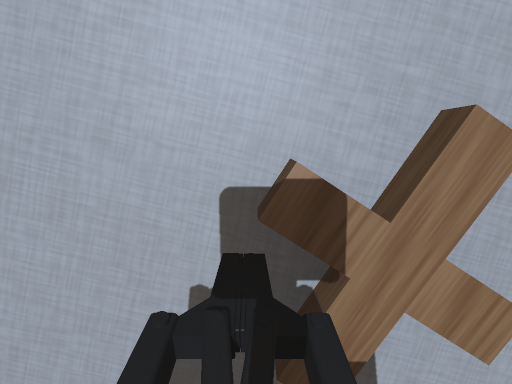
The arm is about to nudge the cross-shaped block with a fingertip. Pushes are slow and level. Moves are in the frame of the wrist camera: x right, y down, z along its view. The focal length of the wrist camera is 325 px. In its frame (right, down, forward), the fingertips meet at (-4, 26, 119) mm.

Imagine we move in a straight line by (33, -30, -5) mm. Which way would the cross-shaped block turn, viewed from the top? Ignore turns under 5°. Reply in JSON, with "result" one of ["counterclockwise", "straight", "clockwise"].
{"result": "clockwise"}
